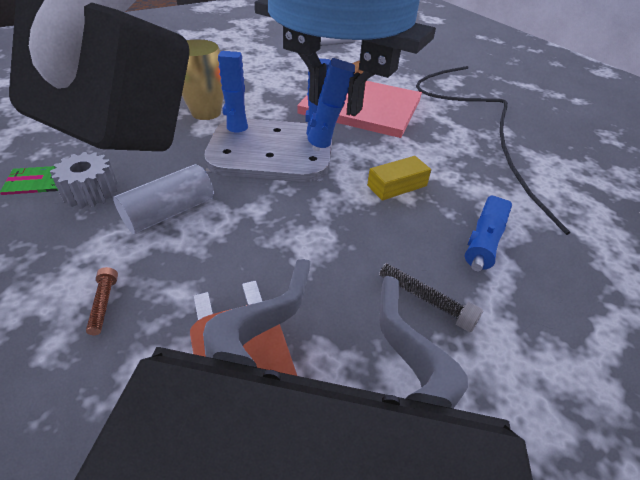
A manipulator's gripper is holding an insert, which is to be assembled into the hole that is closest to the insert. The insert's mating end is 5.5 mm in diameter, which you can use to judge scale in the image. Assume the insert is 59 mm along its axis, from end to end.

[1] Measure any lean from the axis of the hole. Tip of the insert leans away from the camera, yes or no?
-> Yes
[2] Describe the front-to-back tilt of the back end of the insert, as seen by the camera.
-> Leaning toward the camera
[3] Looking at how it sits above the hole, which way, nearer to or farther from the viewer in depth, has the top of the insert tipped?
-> Toward the viewer
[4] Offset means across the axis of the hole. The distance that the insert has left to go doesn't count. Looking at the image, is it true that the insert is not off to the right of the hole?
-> No
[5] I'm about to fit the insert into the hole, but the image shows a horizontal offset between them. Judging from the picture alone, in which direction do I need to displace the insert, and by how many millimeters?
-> Left, 2.0 mm.
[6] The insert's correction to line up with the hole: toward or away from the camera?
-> Away
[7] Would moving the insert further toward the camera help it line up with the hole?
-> No
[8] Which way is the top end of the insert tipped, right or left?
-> It's tipped right.
